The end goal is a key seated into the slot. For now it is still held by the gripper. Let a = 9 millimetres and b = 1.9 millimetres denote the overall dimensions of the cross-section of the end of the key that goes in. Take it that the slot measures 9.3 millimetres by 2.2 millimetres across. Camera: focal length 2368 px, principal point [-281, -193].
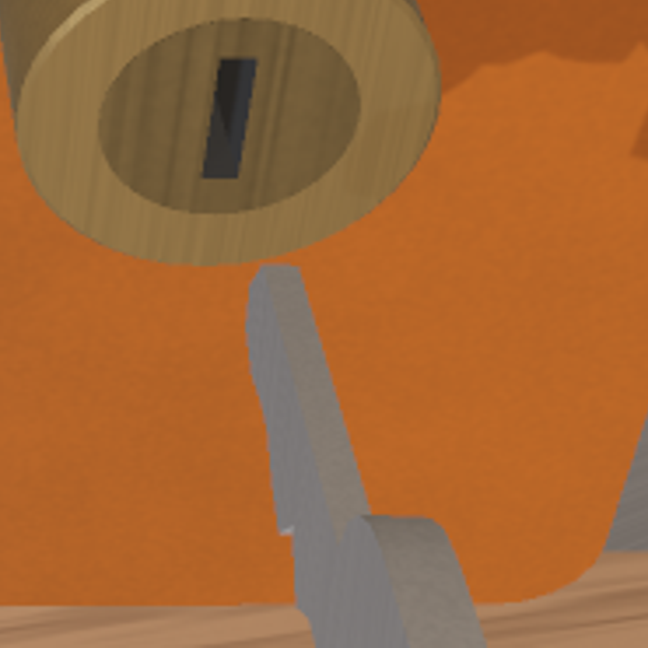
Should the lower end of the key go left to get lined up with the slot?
No
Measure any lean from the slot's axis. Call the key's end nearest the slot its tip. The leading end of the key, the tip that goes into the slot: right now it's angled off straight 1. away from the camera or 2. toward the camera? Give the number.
1
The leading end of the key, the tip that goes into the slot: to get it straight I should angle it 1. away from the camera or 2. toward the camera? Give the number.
2
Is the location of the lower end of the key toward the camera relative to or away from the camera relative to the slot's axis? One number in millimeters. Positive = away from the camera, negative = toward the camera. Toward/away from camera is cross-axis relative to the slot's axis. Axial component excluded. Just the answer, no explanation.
3.6
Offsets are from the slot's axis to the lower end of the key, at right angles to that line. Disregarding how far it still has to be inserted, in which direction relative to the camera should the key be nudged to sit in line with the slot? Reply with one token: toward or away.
toward
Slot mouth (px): [228, 119]
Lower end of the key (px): [264, 307]
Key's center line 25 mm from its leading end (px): [344, 613]
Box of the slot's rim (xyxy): [200, 57, 258, 178]
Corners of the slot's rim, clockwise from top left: [219, 57], [258, 57], [237, 178], [200, 178]
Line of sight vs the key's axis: 33°
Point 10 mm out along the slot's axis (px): [262, 243]
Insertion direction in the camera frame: [0.00, -0.56, 0.83]
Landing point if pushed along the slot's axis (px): [227, 166]
